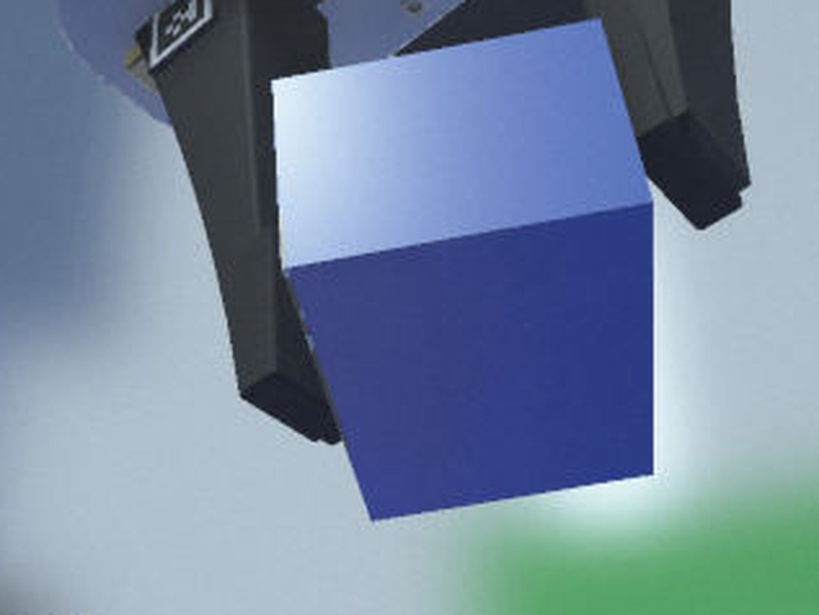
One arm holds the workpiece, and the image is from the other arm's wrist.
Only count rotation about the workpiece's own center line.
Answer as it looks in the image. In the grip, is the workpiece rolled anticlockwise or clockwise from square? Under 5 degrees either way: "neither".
clockwise
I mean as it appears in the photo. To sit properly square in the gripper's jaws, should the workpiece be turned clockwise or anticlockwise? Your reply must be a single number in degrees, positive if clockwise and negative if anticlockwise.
-31
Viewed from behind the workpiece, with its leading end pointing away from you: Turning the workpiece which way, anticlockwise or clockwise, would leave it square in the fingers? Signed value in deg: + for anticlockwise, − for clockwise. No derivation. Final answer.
-31
